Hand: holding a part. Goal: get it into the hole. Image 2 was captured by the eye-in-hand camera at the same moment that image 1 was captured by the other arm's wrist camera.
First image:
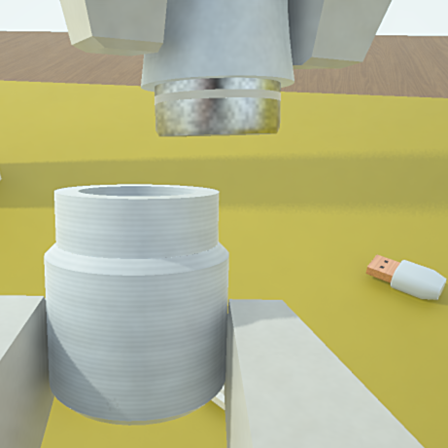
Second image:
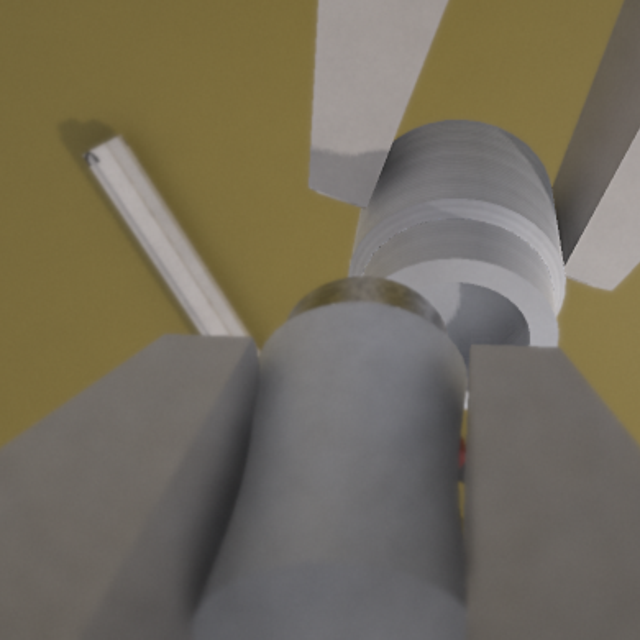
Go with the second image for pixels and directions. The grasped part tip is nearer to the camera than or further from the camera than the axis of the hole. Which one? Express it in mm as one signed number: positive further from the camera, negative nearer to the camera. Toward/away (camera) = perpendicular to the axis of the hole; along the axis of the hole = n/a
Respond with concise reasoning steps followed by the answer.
The second image: tip at (366, 336), hole at (455, 340)
The first image: tip at (217, 135), hole at (138, 190)
Let g be the gap along the axis, d the offset away from the second image's camera, and s the offset to the right in the second image
s ≈ -8.4 mm
In the second image it looks -0.1 mm out along the axis: 0.69 g + 0.73 d + 0.05 s = -0.1
In the first image it looks 6.6 mm out along the axis: 1.0 g + 0.08 d - 0.02 s = 6.6
Solving: g = 6.9 mm, d = -6.1 mm
So: -6.1

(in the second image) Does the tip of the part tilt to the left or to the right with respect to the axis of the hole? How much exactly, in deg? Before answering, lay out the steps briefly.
Tip at (366, 336)
20 mm back along its center line: (347, 534)
If it were straight, that would be at (337, 534)
The difference has a component of 10.5 px to the right
At about 14.4 px/mm, that's 10.5 / 14.4 = 0.7 mm
Its rear end leans asin(0.7 / 20) = 2° that way, so its tip points to the left
So: 2° left
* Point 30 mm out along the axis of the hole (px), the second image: (449, 630)
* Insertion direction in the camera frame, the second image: [0.03, -0.59, 0.80]
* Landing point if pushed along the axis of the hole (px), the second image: (374, 287)
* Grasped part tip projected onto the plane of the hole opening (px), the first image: (215, 193)

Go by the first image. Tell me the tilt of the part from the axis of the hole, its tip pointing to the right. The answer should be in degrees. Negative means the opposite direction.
2

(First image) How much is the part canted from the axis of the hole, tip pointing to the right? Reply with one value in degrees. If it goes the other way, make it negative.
2
